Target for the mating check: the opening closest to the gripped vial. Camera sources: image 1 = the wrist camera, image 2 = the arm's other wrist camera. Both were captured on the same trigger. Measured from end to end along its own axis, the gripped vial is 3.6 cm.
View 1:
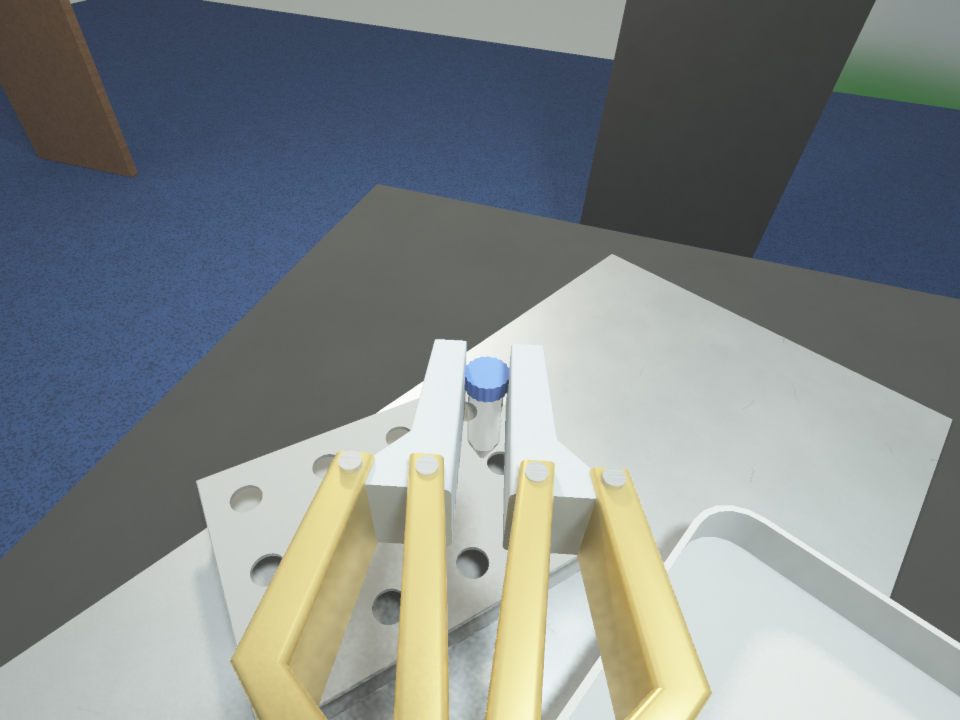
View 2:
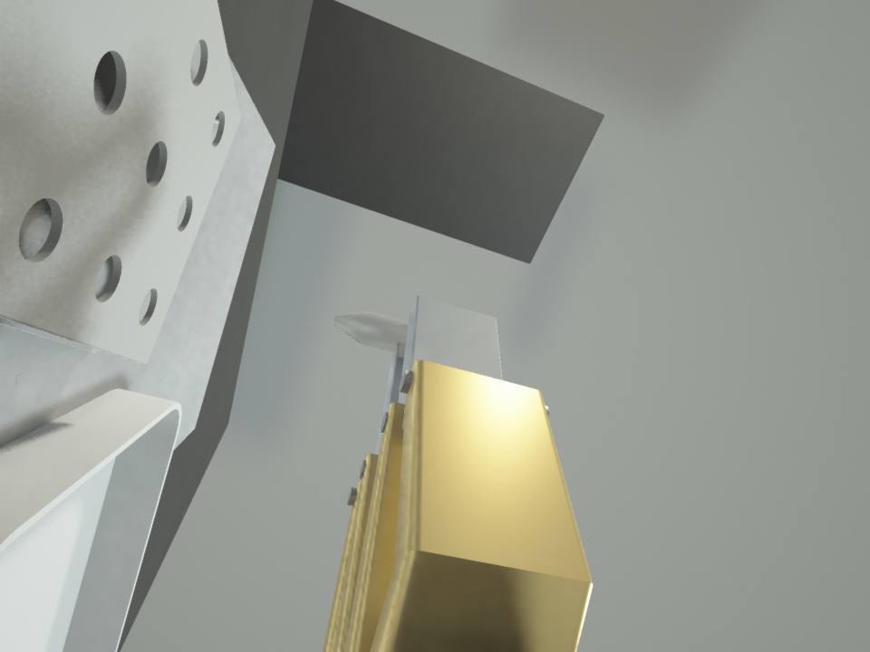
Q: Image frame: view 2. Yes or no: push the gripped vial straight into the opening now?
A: No. Shift the gripped vial 6 mm toward the bottom of the picture and 5 mm nearer to the camera. Then guide it straight in.
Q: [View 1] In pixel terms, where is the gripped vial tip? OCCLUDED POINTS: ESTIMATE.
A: [482, 455]
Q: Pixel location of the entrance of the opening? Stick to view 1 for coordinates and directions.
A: [472, 562]
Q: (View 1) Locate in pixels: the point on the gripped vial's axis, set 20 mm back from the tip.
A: [485, 412]
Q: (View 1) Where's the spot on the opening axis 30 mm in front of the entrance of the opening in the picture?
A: [477, 519]
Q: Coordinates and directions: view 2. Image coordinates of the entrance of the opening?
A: [108, 278]
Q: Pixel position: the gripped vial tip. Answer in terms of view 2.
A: [334, 319]
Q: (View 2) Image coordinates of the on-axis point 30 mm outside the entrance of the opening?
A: [234, 313]
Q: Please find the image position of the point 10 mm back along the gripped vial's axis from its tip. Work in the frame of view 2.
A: [369, 328]
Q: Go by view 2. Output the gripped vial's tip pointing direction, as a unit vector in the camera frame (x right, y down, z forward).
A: [-0.95, -0.26, -0.19]
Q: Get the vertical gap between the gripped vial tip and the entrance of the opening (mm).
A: 55
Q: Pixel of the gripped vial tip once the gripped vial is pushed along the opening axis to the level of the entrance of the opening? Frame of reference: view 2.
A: [124, 259]
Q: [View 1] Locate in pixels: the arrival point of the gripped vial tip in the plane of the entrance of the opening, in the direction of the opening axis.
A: [473, 542]
